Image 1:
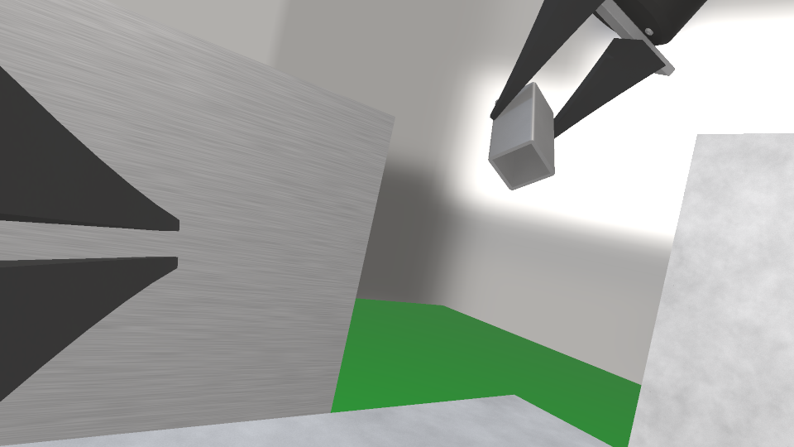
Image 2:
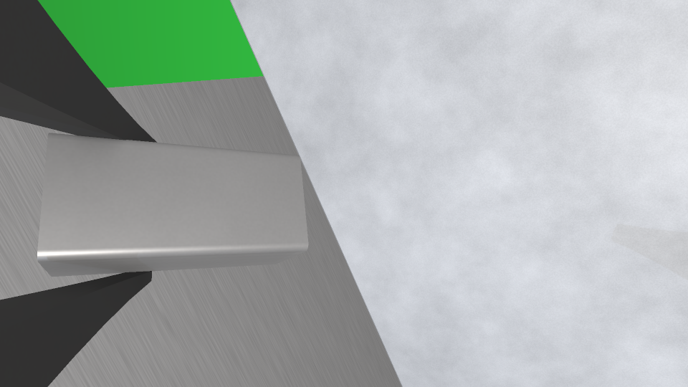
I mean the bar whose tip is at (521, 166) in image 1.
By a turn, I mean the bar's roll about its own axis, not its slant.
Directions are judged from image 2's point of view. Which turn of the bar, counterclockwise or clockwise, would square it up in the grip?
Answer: clockwise
